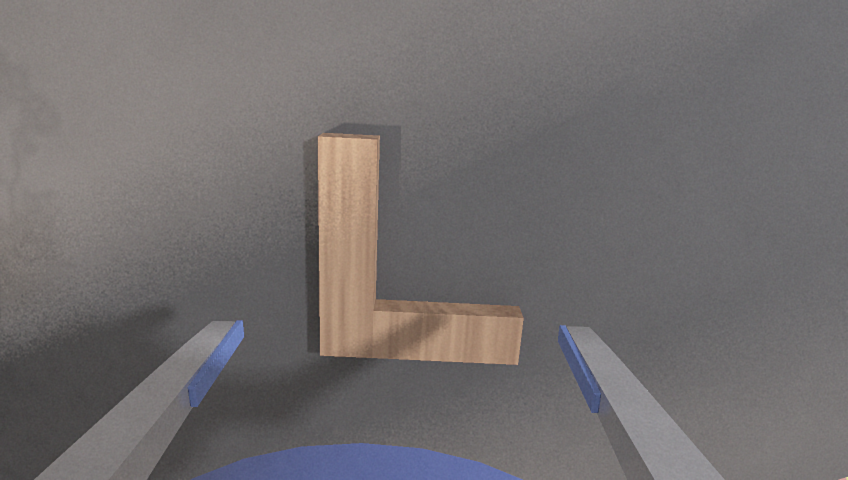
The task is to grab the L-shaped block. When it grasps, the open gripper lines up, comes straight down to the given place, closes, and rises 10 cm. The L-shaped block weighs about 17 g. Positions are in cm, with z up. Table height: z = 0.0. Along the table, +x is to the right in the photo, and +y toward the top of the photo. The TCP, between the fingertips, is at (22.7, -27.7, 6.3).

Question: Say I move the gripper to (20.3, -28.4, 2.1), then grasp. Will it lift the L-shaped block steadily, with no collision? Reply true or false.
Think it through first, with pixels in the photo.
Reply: Open fingertips: (216, 289) and (457, 293)
Their height above the table: 2.1 cm
Way in: clear.
Between the pads: nothing. They close 1.0 cm short of it.
Answer: false

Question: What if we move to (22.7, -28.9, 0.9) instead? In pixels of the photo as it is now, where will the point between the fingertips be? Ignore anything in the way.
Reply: (408, 291)

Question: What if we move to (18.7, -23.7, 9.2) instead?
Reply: (177, 211)

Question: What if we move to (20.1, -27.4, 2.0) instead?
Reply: (330, 263)

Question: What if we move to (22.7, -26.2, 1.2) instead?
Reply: (407, 223)
